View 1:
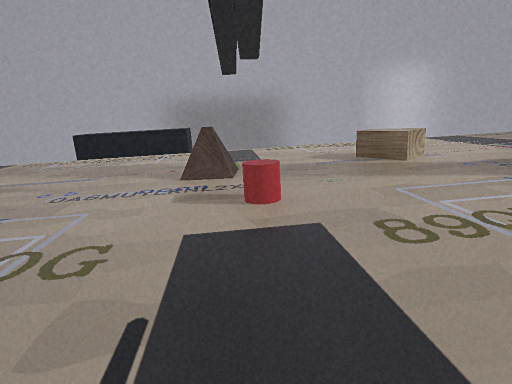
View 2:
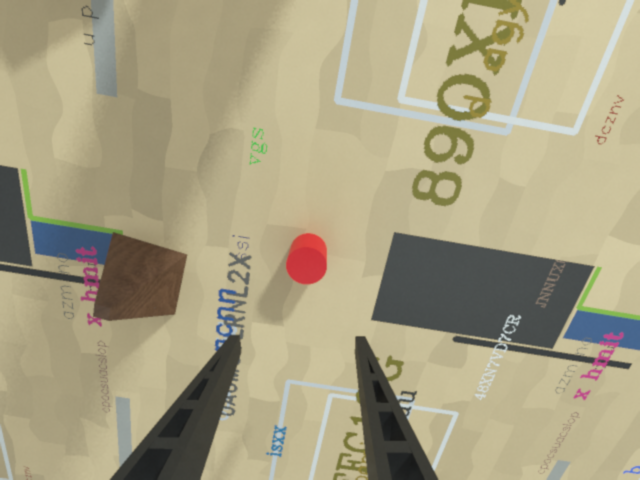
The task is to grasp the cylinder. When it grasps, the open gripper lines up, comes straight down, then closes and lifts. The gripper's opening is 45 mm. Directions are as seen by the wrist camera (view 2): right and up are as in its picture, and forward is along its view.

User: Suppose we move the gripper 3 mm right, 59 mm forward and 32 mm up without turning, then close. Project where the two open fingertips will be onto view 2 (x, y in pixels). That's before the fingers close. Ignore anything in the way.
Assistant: [270, 255] and [348, 256]

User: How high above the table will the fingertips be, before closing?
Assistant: 7 mm

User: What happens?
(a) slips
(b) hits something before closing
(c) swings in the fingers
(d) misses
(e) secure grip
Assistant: e

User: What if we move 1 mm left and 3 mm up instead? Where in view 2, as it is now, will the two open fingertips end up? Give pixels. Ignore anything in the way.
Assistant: [237, 336] and [351, 338]

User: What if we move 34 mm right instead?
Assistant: [326, 343] and [440, 344]

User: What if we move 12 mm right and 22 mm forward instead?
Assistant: [278, 327] and [375, 328]

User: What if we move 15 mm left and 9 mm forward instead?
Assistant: [210, 336] and [317, 337]
